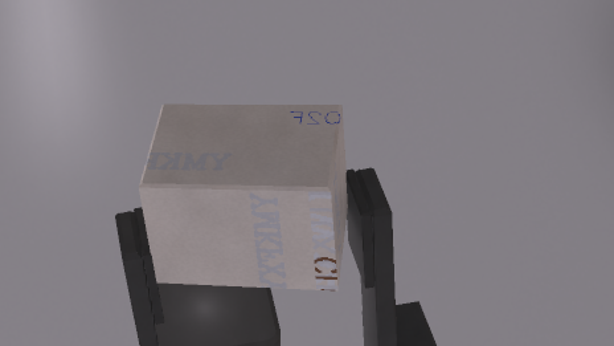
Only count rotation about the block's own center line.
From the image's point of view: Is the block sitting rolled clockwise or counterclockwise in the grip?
clockwise
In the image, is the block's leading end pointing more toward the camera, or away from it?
toward
